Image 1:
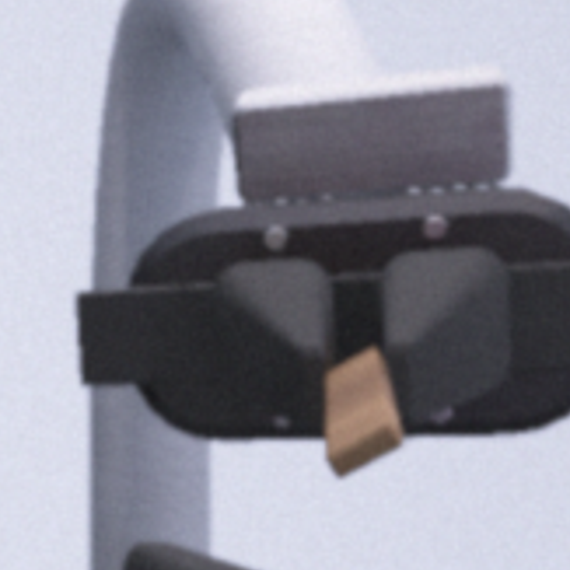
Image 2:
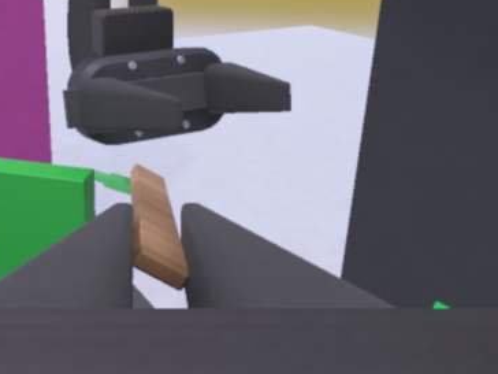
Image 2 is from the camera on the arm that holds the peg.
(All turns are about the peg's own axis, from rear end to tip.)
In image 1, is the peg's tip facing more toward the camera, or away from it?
toward
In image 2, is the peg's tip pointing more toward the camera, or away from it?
away
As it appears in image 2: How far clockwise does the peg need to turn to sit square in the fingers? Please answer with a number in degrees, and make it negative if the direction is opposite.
-29
